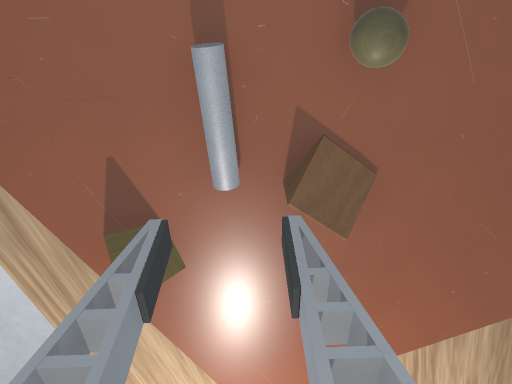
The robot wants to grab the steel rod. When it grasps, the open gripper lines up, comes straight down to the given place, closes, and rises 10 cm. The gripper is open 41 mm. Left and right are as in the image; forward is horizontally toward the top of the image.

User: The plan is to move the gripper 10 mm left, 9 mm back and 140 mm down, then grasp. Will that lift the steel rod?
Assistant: Yes

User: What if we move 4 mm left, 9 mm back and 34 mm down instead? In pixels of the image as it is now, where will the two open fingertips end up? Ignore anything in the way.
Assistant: [177, 204] and [265, 201]

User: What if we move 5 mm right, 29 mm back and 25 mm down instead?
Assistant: [199, 250] and [285, 247]

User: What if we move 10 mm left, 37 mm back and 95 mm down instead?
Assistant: [189, 191] and [251, 189]

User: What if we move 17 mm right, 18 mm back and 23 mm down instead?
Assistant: [221, 233] and [312, 230]
